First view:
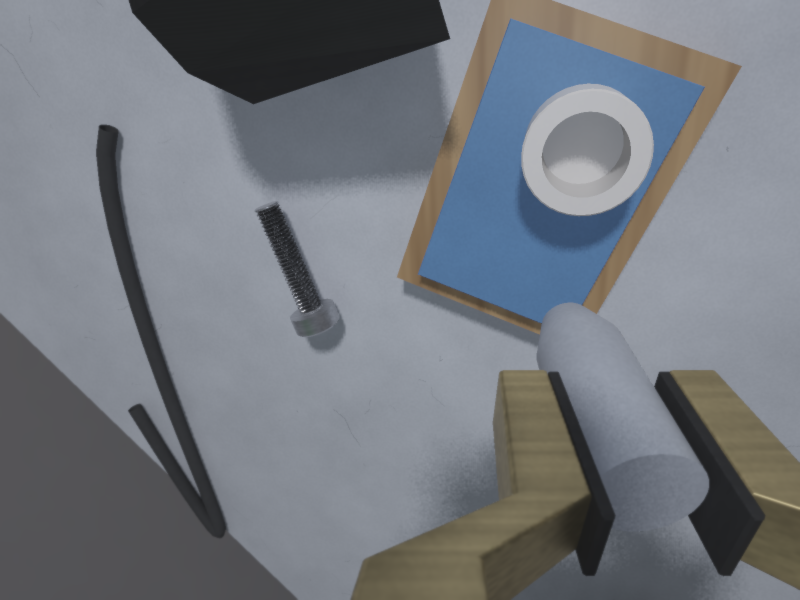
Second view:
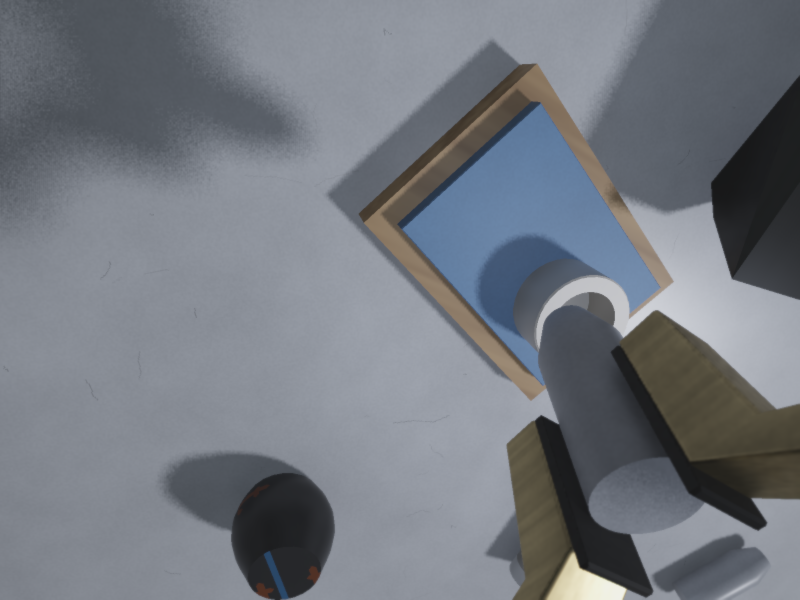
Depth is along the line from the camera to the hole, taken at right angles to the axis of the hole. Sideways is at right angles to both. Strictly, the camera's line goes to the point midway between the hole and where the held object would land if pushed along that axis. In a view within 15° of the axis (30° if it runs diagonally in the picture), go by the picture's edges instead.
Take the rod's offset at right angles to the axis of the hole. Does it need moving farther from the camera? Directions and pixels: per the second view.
Yes.
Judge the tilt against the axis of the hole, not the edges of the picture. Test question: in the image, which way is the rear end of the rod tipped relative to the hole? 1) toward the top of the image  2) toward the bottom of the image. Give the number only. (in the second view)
2
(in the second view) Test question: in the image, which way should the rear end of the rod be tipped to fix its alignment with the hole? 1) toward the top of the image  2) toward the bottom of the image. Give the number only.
1
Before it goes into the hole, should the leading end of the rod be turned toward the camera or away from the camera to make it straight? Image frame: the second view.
toward
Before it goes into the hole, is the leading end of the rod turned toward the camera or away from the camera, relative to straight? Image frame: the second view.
away
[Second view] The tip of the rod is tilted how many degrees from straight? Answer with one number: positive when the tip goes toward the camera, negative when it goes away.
-4°
